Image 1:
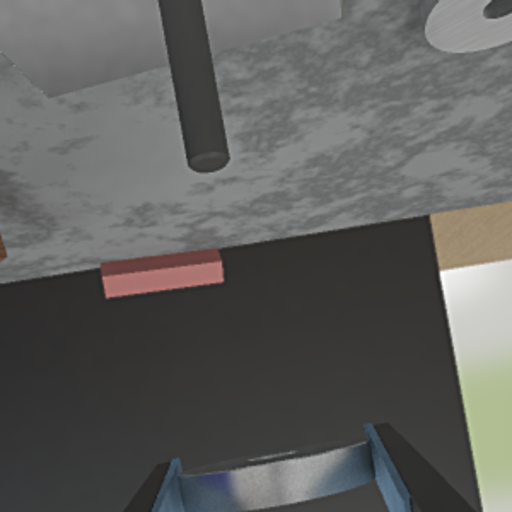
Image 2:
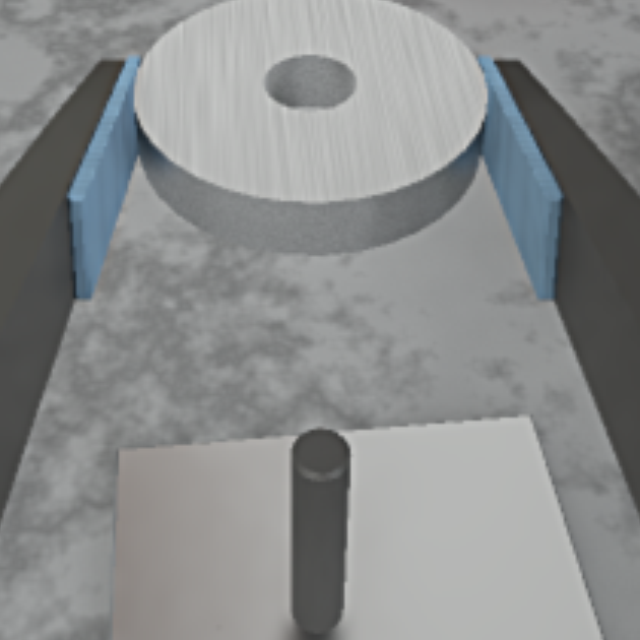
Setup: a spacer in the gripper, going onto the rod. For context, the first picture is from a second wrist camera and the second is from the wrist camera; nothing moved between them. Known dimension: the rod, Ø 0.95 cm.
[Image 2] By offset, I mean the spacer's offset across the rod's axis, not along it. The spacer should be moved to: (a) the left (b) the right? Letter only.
b
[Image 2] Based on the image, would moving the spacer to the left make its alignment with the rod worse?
Yes
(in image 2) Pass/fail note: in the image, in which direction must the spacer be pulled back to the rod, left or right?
Right
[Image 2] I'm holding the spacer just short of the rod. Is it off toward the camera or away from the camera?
It's off toward the camera.
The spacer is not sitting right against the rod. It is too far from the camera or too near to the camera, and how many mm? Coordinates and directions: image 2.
Too near to the camera, by 2.1 mm.
